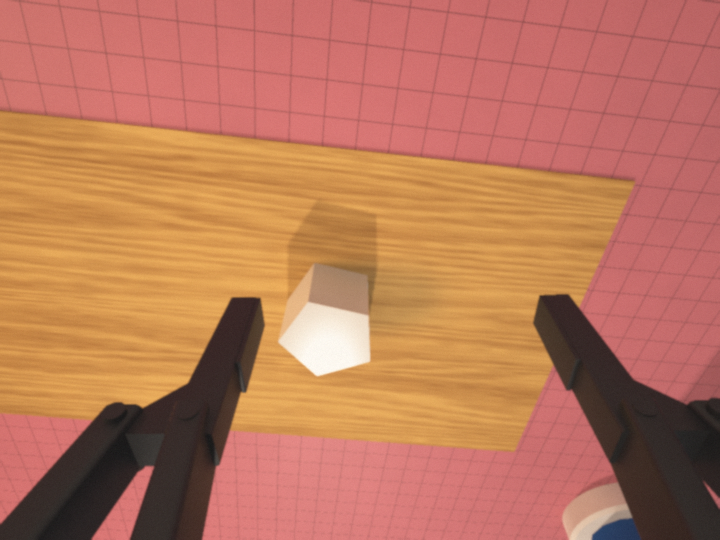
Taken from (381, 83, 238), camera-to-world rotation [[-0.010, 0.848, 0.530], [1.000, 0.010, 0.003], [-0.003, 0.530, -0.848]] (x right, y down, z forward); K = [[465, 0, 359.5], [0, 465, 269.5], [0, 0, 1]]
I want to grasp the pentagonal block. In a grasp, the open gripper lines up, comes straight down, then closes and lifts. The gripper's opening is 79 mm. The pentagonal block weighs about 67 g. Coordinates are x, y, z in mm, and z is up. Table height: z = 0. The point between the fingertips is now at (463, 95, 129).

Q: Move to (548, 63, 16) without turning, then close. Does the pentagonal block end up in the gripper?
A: Yes
